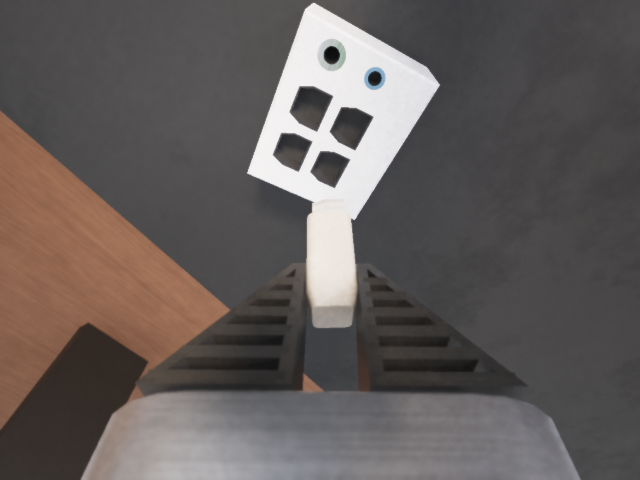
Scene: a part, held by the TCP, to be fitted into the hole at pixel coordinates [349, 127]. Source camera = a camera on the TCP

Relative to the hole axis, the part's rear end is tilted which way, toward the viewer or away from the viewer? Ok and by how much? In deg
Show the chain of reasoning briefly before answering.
Tip at (328, 212)
30 mm back along its center line: (330, 269)
If it were straight, that would be at (323, 257)
The difference has a component of 13.0 px away from the viewer
At about 2.07 px/mm, that's 13.0 / 2.07 = 6.3 mm
Its rear end leans asin(6.3 / 30) = 12° that way, so its tip points toward the viewer
Final answer: Away, 12 degrees
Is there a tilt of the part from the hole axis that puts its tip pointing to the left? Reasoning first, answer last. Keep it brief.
Tip at (328, 212)
30 mm back along its center line: (330, 269)
If it were straight, that would be at (323, 257)
The difference has a component of 8.1 px to the right
At about 2.73 px/mm, that's 8.1 / 2.73 = 3.0 mm
Its rear end leans asin(3.0 / 30) = 6° that way, so its tip points to the left
Final answer: Yes
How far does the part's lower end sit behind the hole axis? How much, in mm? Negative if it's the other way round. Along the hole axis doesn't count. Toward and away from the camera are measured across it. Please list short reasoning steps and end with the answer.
Tip at (328, 212), hole at (349, 127)
Gap along the axis ≈ 39.6 mm
Pushed straight in, it lands at (332, 170)
Its miss has a component of 44.5 px away from the viewer
Scale that way ≈ 1.94 px/mm
Offset = 44.5 / 1.94 = 22.9 mm
Final answer: +22.9
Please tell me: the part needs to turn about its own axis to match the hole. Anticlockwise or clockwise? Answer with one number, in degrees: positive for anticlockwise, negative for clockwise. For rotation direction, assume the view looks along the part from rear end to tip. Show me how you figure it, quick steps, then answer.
Across its tip, its midline runs from (312, 212) to (343, 211)
Matched to the hole, that would run from (314, 207) to (342, 216)
So it's rolled about 25° anticlockwise
Final answer: -25
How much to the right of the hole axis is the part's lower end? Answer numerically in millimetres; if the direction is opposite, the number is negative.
-6.7
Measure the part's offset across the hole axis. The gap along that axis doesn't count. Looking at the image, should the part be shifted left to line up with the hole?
No
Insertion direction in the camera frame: [0.06, -0.62, 0.78]
